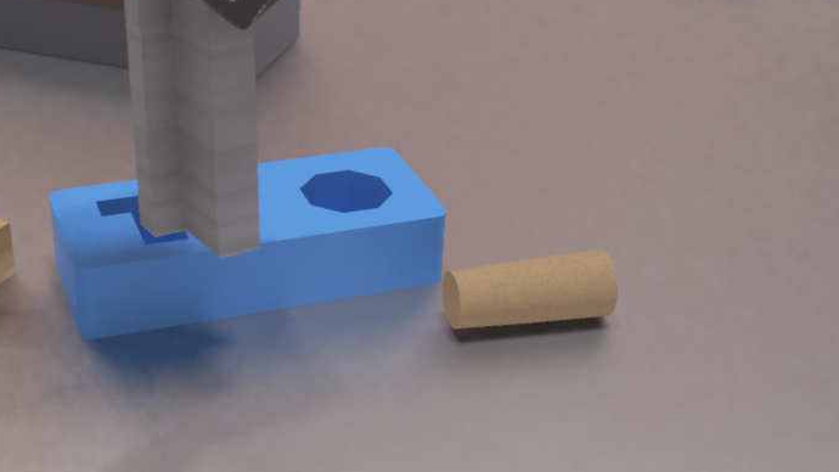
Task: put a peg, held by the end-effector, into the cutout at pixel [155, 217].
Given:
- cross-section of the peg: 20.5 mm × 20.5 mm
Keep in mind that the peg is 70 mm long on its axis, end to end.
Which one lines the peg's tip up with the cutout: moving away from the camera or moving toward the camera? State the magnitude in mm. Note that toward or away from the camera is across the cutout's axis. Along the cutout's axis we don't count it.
33 mm away

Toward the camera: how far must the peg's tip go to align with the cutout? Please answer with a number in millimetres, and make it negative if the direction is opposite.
-33

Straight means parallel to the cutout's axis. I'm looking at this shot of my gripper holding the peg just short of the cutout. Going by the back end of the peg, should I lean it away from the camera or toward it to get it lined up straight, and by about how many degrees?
Toward the camera, 5°

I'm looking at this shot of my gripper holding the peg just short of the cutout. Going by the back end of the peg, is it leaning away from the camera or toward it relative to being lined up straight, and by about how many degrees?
Away from the camera, 5°

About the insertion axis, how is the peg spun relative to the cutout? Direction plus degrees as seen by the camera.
CCW 12°

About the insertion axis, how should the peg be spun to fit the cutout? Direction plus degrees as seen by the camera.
CW 12°

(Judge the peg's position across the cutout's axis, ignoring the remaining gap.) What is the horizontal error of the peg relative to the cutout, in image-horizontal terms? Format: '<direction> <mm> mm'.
right 11 mm

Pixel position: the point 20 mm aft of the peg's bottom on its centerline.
(209, 132)

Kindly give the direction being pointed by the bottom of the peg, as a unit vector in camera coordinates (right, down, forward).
[0.01, 0.90, 0.44]

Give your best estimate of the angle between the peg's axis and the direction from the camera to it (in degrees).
66

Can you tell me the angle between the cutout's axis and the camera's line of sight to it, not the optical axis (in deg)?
61

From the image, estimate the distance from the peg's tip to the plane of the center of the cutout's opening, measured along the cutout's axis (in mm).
14

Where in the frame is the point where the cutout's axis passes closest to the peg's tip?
(152, 156)

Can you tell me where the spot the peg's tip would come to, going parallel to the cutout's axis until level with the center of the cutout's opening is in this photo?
(216, 299)
